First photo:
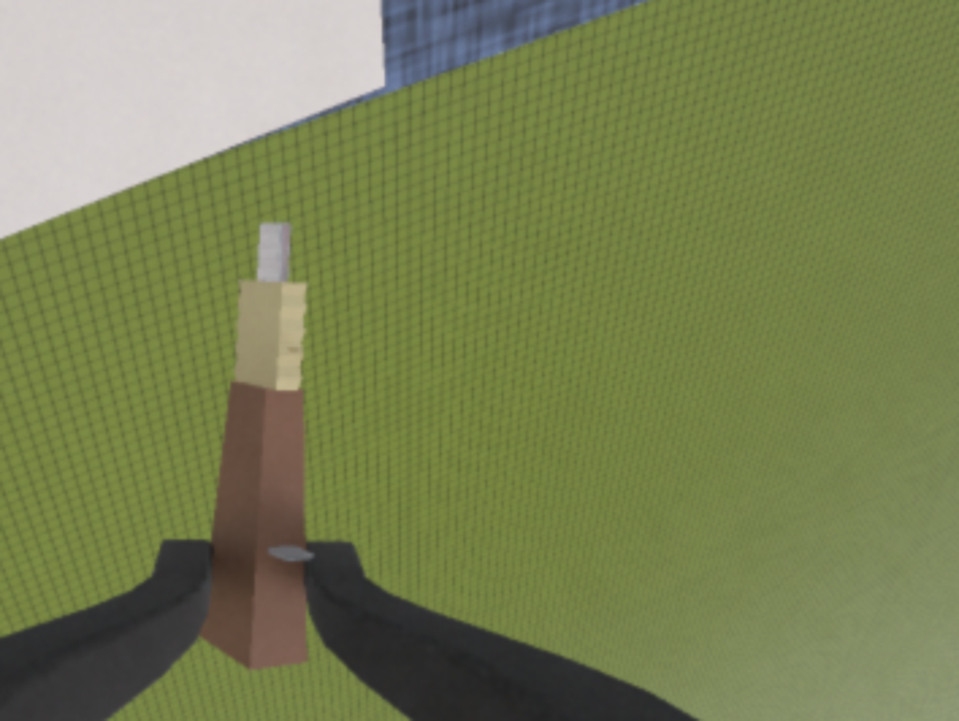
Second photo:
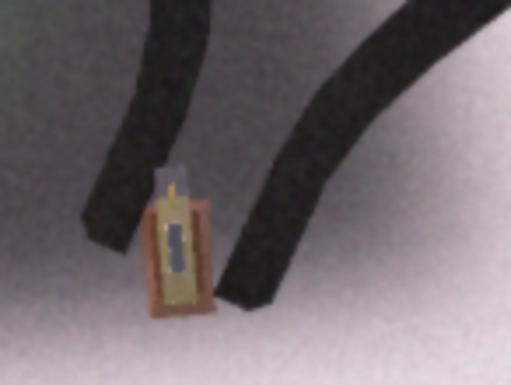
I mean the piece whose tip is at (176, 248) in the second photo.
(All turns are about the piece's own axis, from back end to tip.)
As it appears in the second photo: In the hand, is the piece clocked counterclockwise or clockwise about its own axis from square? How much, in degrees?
Counterclockwise, 29.2°
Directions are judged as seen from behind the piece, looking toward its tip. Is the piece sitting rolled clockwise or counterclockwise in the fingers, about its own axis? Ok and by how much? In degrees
Clockwise, 29.2°
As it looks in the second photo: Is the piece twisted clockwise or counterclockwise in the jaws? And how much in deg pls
Counterclockwise, 29.2°
